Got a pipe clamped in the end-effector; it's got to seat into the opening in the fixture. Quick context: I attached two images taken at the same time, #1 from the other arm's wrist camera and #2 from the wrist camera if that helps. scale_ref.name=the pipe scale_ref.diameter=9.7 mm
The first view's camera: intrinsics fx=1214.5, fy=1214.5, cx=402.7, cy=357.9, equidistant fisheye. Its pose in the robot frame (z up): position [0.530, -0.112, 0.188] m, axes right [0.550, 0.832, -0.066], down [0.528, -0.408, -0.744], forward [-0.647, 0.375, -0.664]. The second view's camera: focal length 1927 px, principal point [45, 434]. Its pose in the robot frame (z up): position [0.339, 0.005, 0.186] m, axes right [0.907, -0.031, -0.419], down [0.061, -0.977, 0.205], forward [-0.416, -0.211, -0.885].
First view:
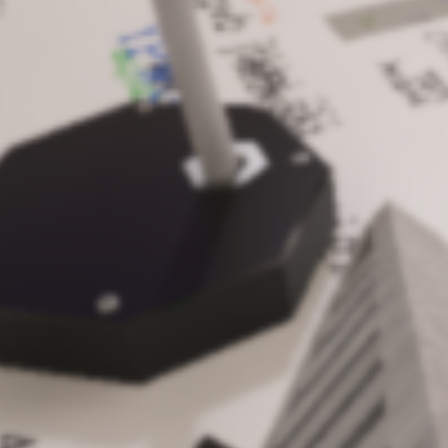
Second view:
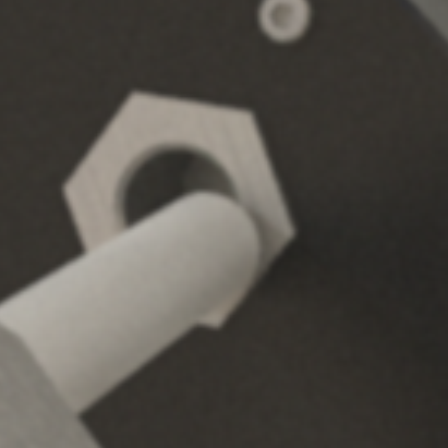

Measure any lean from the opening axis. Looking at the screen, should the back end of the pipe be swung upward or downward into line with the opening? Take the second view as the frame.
upward
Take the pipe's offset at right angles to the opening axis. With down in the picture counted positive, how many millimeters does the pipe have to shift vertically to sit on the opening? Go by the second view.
-4.0 mm
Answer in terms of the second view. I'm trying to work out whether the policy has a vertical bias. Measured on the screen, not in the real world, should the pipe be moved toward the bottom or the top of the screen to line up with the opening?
Top
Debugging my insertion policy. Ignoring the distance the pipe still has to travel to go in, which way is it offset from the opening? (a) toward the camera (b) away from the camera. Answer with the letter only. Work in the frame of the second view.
a
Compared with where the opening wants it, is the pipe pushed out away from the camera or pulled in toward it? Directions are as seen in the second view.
Pulled in
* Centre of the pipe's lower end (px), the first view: [220, 168]
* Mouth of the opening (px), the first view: [225, 164]
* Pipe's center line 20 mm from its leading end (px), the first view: [202, 105]
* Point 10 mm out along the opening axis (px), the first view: [219, 131]
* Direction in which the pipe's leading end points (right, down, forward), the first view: [0.14, 0.69, 0.71]
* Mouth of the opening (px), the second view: [175, 210]
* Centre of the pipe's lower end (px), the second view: [207, 246]
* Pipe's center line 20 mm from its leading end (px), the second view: [127, 299]
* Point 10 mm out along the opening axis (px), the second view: [134, 222]
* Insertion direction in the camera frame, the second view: [0.42, -0.20, 0.88]
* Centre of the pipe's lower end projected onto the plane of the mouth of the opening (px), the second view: [214, 244]
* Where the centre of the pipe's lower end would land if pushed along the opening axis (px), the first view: [221, 174]
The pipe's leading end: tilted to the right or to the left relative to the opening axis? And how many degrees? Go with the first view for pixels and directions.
Right, 5°
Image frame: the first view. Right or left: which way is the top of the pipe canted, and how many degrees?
Left, 5 degrees
